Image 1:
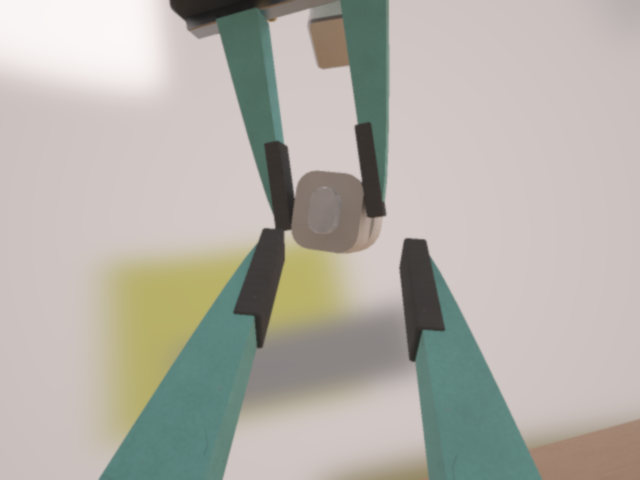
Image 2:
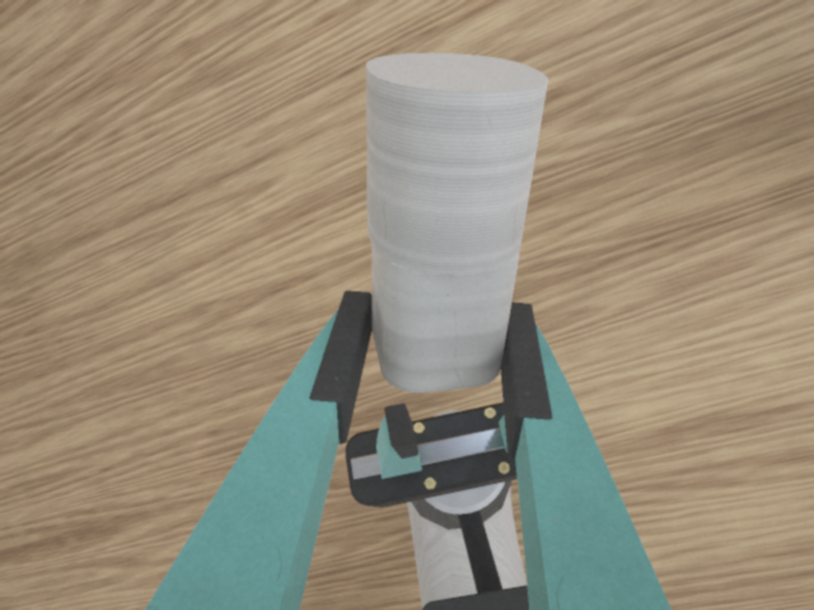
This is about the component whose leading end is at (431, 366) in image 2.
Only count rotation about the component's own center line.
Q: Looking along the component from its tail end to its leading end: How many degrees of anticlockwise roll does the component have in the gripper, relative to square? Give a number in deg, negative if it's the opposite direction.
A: 15.2

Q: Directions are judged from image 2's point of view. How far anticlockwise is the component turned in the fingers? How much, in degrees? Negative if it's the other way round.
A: 15.2

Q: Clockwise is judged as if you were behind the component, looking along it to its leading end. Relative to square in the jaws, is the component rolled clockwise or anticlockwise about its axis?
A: Anticlockwise

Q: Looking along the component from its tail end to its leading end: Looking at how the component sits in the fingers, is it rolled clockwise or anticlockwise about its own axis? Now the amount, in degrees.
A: 15.2° anticlockwise
